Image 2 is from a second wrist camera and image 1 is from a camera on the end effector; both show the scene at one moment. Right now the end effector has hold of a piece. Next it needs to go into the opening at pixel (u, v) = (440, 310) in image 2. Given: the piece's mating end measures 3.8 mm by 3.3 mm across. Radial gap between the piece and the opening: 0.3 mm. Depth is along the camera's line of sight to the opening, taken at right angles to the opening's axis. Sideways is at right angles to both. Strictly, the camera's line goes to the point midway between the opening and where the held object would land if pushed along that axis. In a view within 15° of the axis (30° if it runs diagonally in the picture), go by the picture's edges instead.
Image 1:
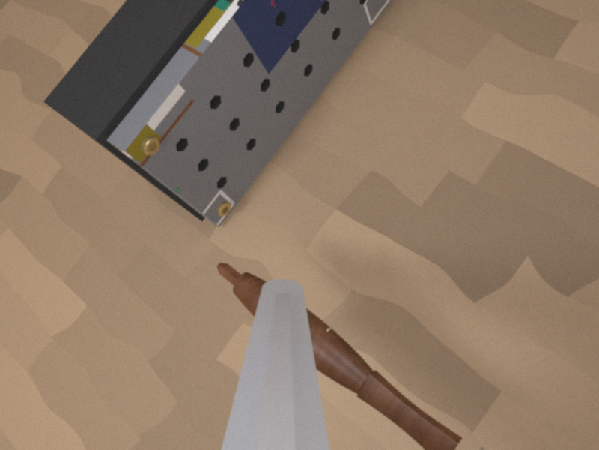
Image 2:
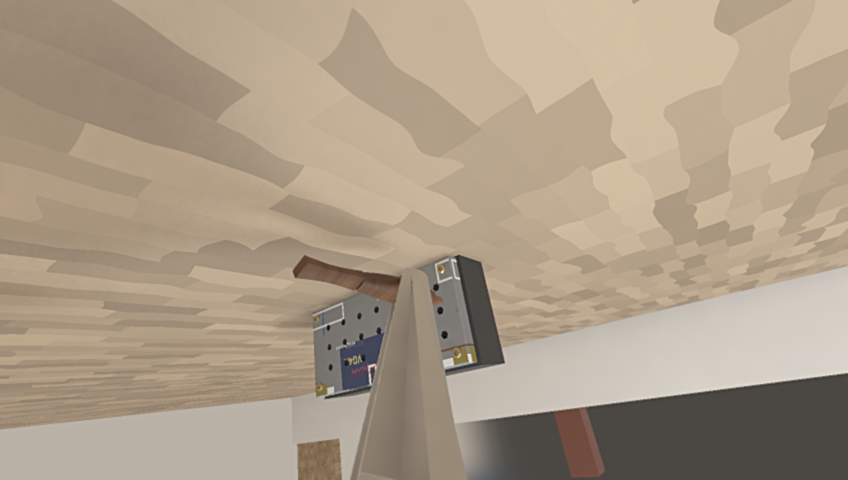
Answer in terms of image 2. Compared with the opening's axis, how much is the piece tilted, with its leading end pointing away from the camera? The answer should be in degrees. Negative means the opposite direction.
-0.2
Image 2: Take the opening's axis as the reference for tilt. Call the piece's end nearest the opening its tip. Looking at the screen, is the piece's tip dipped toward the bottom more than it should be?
Yes
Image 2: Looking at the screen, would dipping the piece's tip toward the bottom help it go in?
No
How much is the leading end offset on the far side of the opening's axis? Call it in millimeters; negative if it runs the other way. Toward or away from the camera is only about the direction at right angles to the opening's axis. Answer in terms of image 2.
-18.9
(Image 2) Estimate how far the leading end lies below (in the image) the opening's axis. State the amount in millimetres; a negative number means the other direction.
-4.2
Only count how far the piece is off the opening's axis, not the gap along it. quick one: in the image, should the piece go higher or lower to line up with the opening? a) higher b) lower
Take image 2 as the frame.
b
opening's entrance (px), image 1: (203, 165)
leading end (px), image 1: (219, 265)
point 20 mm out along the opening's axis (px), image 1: (253, 198)
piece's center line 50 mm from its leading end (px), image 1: (376, 391)
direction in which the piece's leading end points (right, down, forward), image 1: [-0.74, -0.52, 0.42]
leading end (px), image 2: (441, 301)
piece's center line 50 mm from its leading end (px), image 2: (351, 279)
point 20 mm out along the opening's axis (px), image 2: (414, 307)
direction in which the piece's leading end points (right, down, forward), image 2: [0.62, 0.27, 0.73]
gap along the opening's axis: 26.0 mm
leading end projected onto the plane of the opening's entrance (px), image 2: (473, 306)
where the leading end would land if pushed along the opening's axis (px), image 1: (155, 215)
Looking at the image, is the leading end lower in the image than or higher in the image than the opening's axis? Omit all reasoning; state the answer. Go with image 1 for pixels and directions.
lower
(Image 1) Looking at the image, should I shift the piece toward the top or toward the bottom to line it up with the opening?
Shift it toward the top of the image.
